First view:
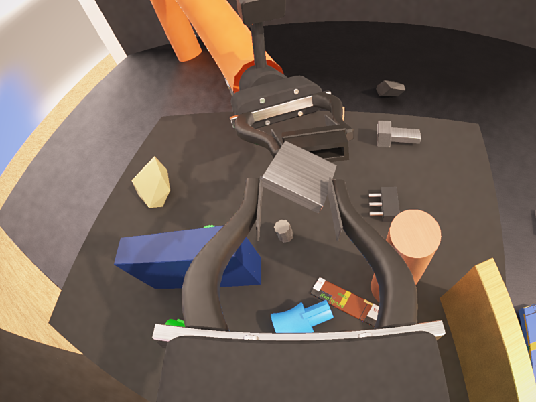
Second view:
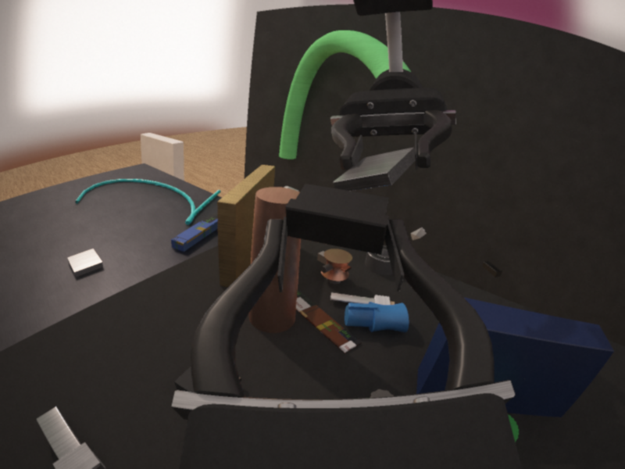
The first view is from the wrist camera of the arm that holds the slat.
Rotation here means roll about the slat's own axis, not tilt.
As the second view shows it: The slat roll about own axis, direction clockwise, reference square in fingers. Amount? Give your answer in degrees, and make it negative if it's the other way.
-16.2

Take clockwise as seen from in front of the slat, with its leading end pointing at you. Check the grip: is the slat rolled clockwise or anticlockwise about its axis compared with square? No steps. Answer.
anticlockwise

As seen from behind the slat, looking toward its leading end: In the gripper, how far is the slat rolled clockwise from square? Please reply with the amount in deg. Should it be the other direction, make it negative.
+16.2

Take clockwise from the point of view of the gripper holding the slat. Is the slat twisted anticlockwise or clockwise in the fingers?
clockwise

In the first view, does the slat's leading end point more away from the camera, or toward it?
away
